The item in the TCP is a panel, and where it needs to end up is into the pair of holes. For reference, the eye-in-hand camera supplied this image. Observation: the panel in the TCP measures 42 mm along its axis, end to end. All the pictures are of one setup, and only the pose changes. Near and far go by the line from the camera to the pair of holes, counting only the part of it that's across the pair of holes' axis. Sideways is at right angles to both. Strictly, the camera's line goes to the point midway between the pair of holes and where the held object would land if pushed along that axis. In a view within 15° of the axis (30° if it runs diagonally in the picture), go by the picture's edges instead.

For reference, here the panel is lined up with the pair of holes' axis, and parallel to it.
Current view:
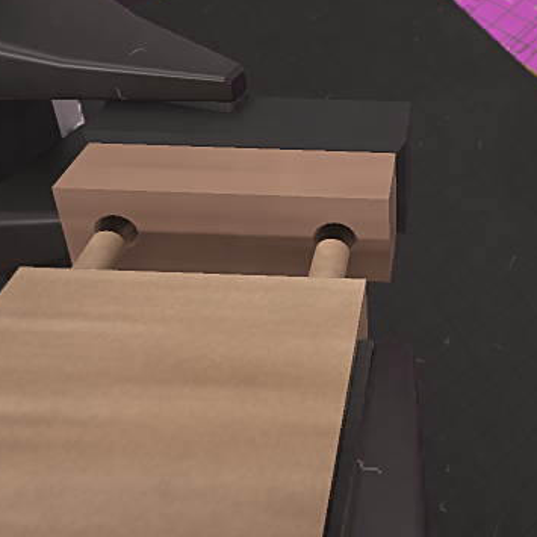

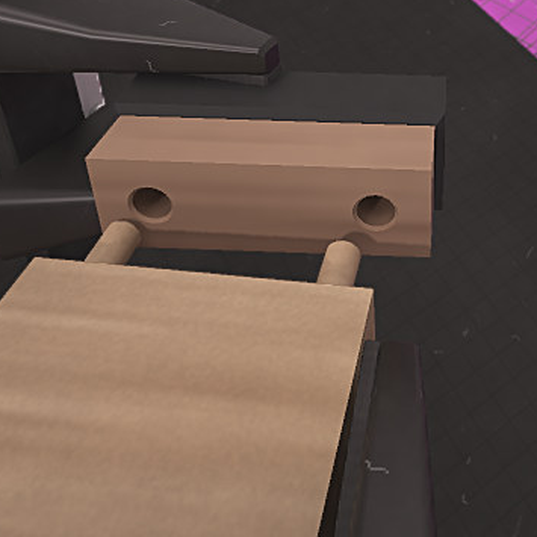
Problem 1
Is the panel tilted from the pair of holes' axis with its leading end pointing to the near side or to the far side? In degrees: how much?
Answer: Near side, 5°
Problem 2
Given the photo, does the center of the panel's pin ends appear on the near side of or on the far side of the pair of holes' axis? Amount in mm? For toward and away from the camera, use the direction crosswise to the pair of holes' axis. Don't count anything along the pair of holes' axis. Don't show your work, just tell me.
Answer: Far side, 5.8 mm
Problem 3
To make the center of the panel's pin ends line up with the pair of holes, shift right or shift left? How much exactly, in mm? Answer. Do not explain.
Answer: Right, 2.1 mm
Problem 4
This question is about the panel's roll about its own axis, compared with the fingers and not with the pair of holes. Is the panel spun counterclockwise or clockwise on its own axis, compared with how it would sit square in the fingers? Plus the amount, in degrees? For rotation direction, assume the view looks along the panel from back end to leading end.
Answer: 0°
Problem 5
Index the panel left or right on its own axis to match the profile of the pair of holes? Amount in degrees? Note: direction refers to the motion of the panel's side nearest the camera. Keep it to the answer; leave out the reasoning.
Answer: 0°
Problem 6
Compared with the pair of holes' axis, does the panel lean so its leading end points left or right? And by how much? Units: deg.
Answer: Right, 2°
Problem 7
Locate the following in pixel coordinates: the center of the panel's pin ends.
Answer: [234, 240]
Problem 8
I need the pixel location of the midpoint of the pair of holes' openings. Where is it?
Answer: [262, 209]
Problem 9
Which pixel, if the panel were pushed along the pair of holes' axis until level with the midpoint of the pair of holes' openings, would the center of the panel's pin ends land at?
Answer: [237, 232]

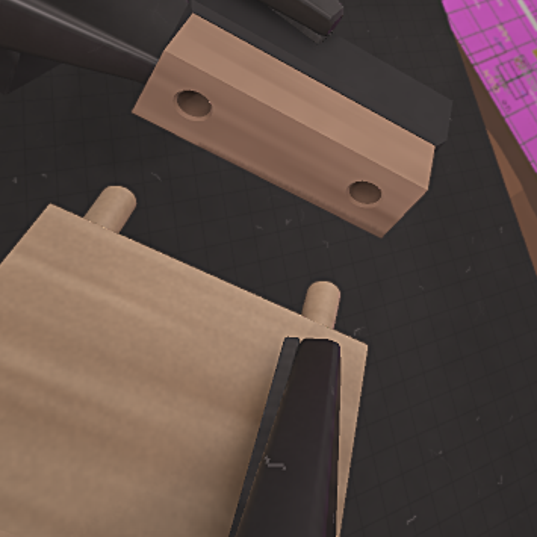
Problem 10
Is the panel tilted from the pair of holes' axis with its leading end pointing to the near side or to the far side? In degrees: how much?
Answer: Far side, 9°
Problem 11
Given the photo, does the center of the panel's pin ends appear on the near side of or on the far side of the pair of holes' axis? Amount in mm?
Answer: Far side, 1.7 mm
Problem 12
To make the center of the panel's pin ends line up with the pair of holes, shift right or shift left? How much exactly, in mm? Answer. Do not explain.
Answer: Right, 1.9 mm
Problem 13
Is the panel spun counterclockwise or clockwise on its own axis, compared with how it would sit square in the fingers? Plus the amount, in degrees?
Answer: Clockwise, 31°
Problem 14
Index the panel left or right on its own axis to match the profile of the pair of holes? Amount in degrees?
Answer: Right, 1°
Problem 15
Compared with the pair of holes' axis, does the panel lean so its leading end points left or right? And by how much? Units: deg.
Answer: Left, 1°
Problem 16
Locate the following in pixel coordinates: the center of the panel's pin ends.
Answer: [226, 245]
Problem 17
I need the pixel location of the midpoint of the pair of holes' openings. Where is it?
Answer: [281, 151]
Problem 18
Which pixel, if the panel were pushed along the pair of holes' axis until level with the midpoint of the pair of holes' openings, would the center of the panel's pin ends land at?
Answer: [267, 153]

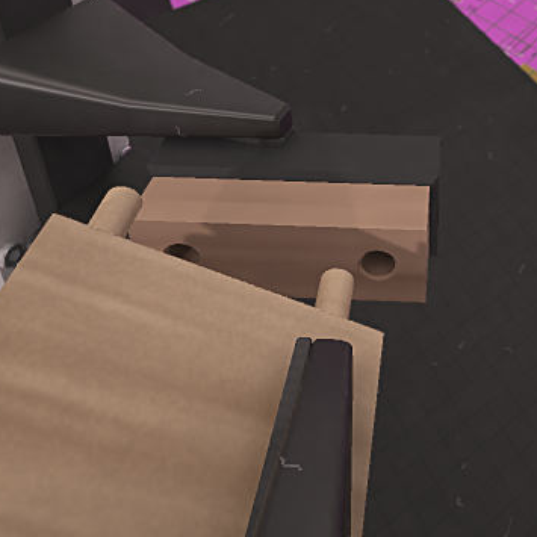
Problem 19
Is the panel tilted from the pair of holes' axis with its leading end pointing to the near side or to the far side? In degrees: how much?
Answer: Near side, 4°
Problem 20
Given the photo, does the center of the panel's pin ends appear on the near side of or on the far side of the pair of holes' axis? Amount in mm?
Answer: Near side, 12.2 mm
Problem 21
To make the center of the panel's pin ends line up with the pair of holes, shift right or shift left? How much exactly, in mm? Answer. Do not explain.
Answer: Right, 7.5 mm
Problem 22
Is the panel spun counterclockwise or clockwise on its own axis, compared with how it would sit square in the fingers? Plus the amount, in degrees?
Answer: Clockwise, 28°
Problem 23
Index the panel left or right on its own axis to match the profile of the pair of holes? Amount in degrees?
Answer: Left, 28°
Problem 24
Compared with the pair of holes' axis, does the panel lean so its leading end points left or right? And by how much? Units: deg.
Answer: Left, 2°
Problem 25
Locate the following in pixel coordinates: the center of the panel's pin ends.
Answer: [236, 238]
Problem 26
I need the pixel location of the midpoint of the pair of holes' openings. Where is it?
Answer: [279, 262]
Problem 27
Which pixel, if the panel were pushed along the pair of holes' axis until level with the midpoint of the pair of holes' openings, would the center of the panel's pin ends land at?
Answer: [254, 194]

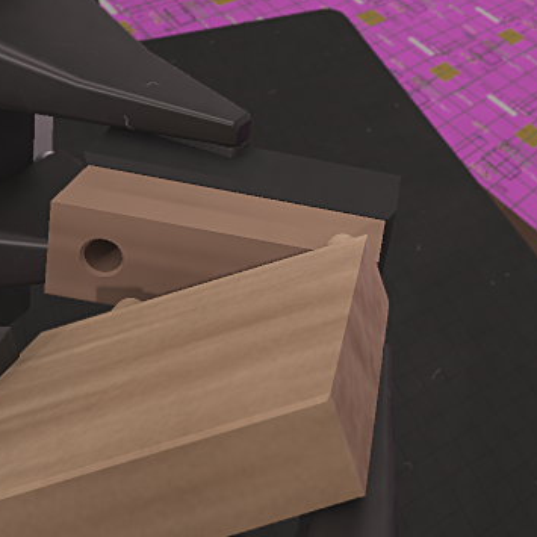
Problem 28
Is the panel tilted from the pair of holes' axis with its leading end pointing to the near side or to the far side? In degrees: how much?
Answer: Far side, 10°
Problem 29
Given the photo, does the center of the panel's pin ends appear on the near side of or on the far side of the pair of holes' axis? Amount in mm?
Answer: Near side, 2.9 mm
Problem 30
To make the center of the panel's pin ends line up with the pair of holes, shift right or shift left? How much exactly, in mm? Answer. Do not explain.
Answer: Left, 3.8 mm
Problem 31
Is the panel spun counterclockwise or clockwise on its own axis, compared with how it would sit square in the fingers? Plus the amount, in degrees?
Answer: Counterclockwise, 19°
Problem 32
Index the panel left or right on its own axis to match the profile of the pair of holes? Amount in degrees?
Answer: Right, 29°
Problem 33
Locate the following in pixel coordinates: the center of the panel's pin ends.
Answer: [238, 279]
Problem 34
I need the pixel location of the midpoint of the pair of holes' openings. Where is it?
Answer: [210, 277]
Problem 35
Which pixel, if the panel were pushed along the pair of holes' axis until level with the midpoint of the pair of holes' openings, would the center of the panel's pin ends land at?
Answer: [241, 272]
